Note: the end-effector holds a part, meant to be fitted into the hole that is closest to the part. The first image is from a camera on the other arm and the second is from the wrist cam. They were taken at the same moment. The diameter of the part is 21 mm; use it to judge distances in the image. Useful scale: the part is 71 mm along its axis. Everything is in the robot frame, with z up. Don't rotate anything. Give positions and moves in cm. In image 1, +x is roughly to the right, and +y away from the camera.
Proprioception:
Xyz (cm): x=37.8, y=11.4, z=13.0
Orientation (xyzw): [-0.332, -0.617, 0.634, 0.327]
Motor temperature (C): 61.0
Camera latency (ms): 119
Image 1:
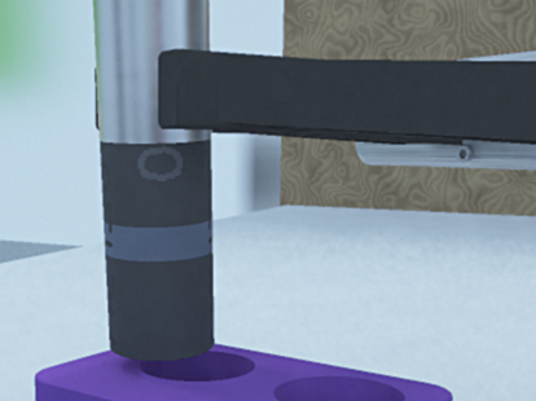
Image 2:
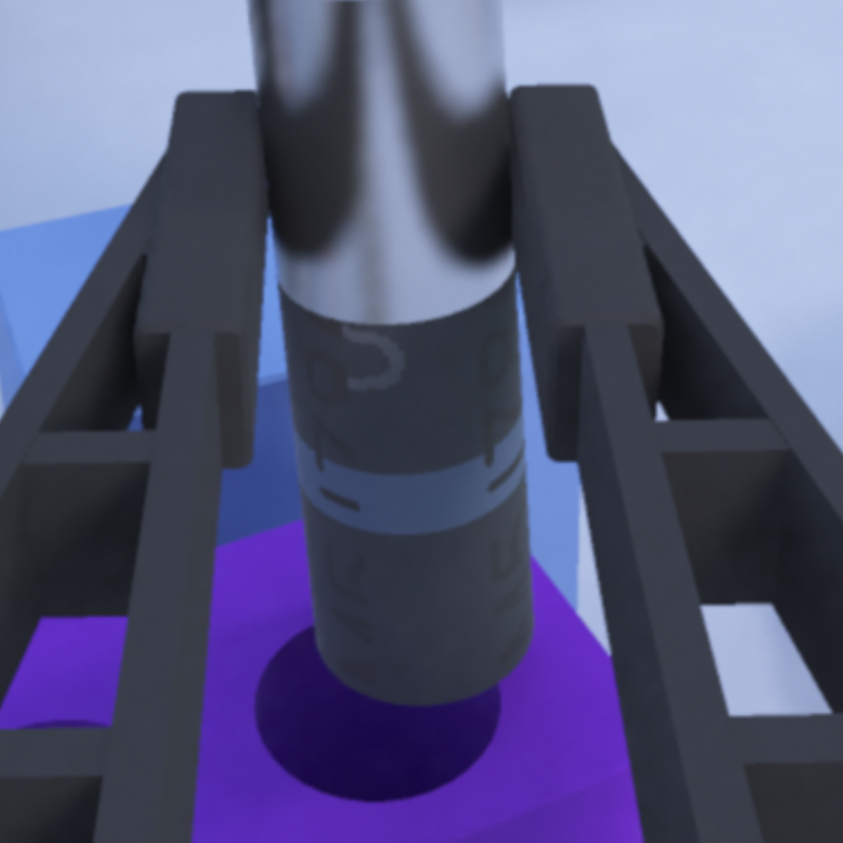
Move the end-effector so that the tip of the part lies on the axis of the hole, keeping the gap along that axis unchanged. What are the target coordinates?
x=38.5, y=11.3, z=13.0
